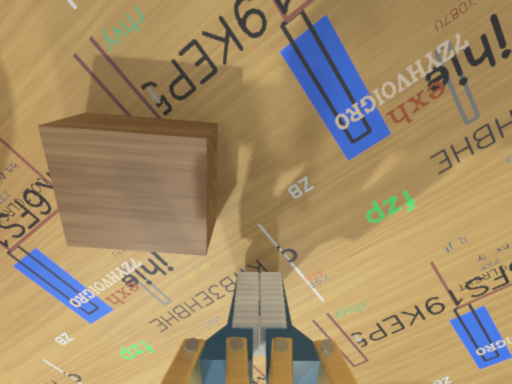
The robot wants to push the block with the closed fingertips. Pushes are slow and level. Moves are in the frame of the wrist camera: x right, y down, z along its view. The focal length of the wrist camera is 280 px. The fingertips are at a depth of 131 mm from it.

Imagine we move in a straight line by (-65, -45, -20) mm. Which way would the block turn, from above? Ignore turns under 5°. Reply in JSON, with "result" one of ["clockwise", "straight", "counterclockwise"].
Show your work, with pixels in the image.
The push goes from (259, 285) to (97, 188).
In the image, it goes mostly left.
The center of mass is at (144, 182). Projected to the push's height, it's at (149, 178).
The push's line passes below the center of mass.
Pushing left, below the center of mass, turns it clockwise.
Answer: {"result": "clockwise"}
